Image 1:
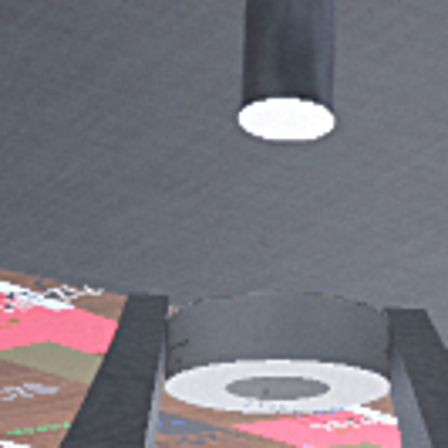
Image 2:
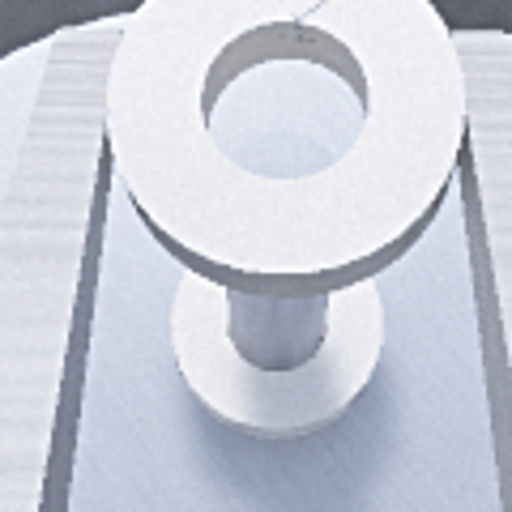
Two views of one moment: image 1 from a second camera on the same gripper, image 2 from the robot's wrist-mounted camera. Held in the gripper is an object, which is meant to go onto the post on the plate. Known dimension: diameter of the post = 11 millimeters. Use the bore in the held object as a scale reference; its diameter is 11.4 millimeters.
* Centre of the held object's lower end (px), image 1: [277, 324]
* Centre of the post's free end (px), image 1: [286, 120]
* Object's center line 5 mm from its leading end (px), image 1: [277, 368]
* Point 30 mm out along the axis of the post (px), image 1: [276, 370]
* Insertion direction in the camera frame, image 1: [0.04, -0.96, 0.29]
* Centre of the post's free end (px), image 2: [281, 190]
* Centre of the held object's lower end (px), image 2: [287, 133]
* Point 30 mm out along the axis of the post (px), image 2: [285, 65]
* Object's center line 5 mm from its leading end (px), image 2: [285, 110]
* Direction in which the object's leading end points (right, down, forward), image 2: [0.03, 0.35, 0.94]
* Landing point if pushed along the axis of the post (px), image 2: [283, 230]
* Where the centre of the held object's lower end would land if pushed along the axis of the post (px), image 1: [286, 107]
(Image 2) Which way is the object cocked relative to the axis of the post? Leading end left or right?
Right
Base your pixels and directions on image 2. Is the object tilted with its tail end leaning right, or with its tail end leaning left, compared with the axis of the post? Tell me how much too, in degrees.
2.2 deg left
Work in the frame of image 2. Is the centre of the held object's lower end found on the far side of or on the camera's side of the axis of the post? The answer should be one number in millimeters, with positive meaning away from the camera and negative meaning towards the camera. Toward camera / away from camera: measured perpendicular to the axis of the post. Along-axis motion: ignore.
-3.6
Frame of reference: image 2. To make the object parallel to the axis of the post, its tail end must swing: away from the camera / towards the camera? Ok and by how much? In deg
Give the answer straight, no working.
0.0 deg
